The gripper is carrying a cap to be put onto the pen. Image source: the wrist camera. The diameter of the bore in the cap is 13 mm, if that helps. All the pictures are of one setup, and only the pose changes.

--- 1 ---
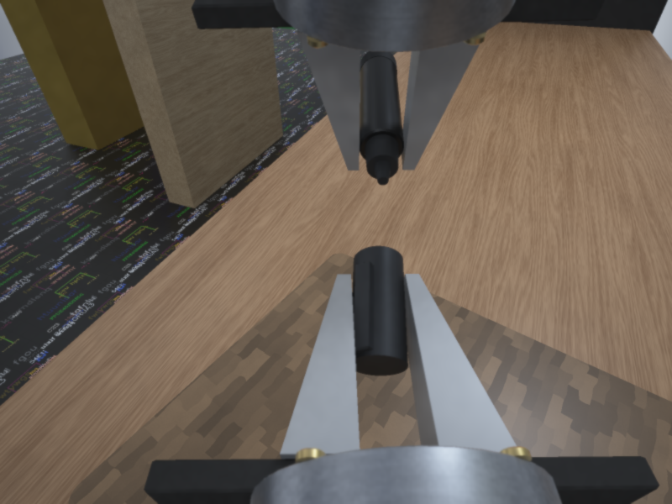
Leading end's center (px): (378, 259)
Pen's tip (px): (383, 181)
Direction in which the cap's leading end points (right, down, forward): [0.06, -0.81, 0.58]
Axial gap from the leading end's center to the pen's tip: 22.0 mm

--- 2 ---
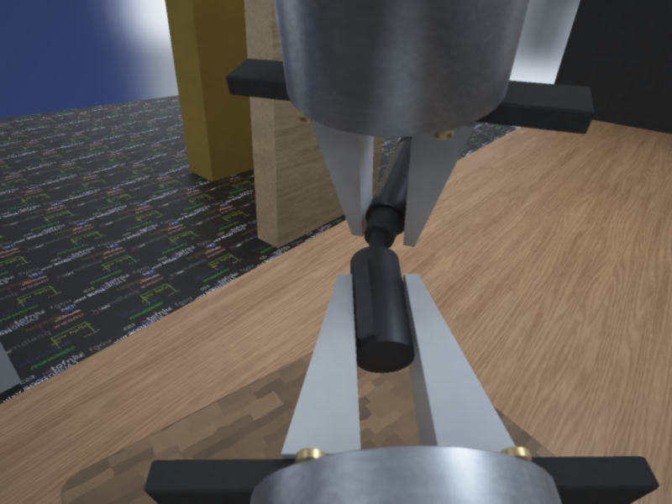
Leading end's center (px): (374, 262)
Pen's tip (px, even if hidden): (373, 250)
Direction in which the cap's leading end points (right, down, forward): [-0.01, -0.70, 0.72]
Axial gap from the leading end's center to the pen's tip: 6.8 mm

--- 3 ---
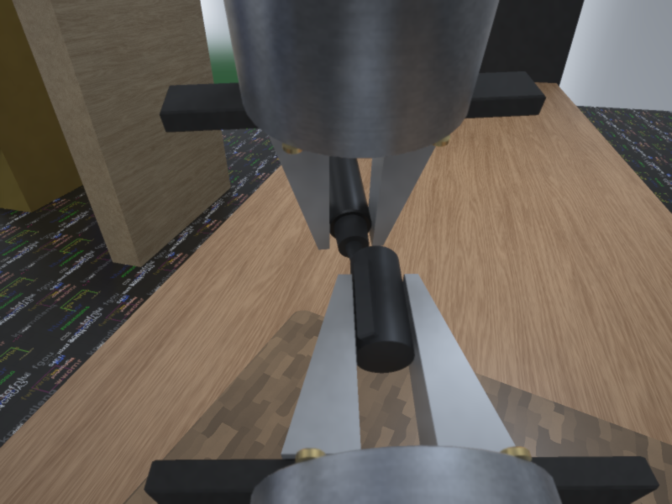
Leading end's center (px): (374, 262)
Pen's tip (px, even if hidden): (356, 261)
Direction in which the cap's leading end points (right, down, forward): [-0.01, -0.70, 0.72]
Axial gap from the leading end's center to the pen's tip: 2.8 mm

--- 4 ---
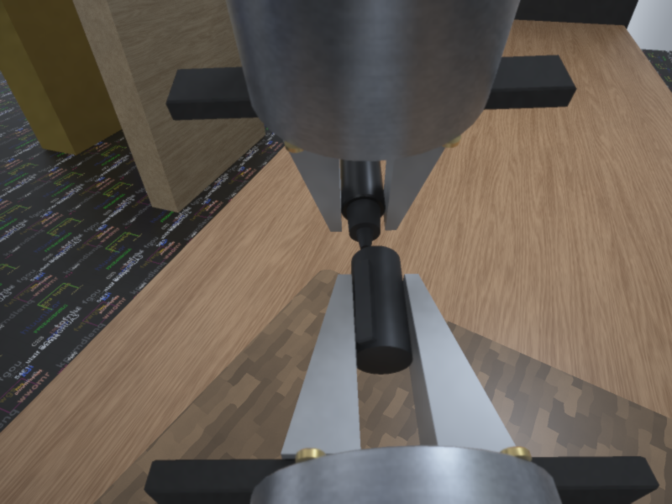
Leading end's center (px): (375, 261)
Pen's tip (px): (365, 248)
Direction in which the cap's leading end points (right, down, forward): [0.01, -0.74, 0.68]
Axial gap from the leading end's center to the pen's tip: 5.1 mm

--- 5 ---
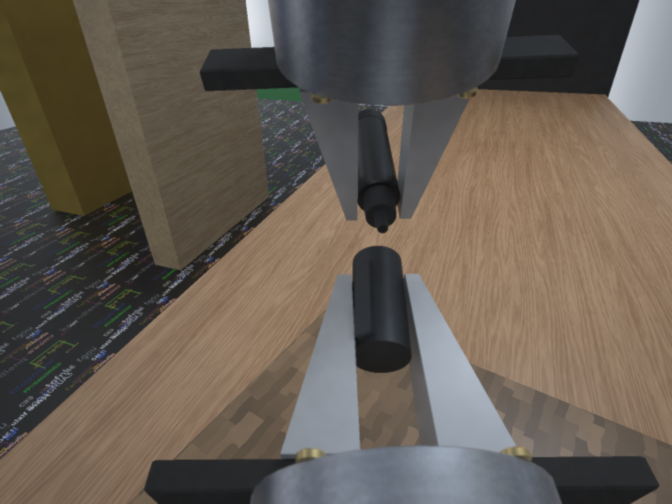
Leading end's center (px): (376, 262)
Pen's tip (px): (382, 229)
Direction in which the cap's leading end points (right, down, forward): [0.04, -0.69, 0.72]
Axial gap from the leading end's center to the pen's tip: 10.6 mm

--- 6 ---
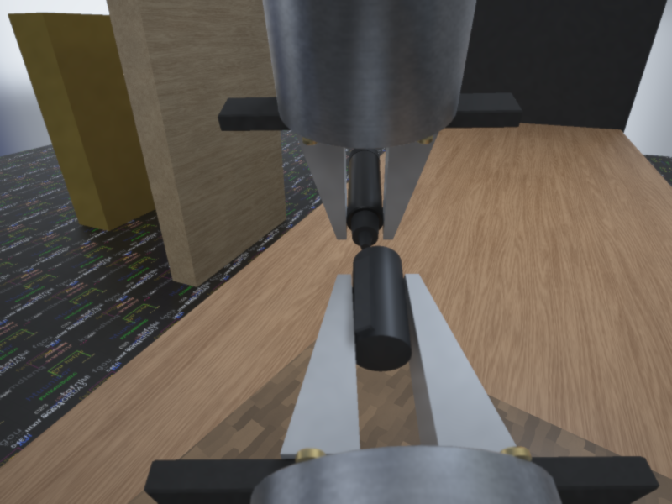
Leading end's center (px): (377, 263)
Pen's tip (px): (365, 247)
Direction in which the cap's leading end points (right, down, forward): [0.05, -0.65, 0.76]
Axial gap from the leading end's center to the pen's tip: 24.1 mm

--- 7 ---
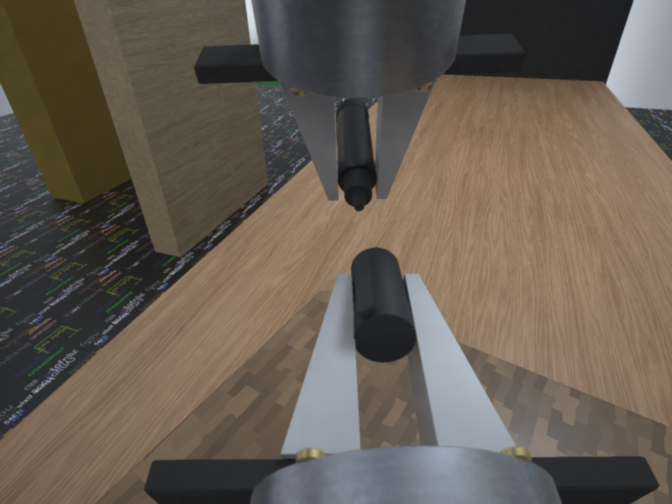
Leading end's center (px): (374, 268)
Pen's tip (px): (359, 207)
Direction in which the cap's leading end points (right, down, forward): [0.01, -0.48, 0.88]
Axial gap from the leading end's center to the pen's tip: 28.7 mm

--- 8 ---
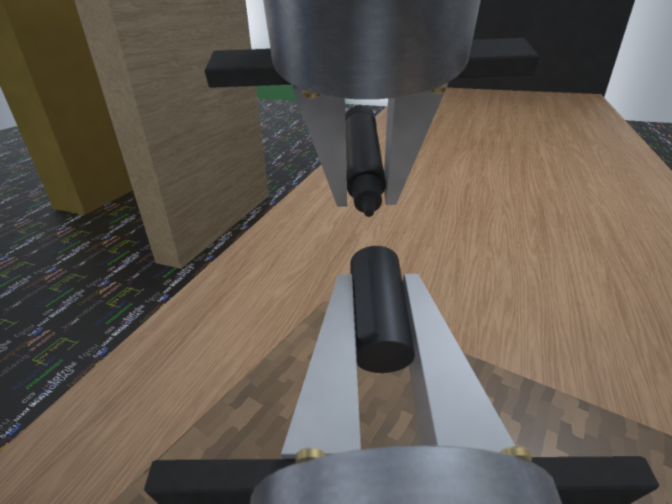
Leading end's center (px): (374, 262)
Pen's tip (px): (369, 213)
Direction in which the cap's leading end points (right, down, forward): [-0.01, -0.70, 0.72]
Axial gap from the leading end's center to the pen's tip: 25.4 mm
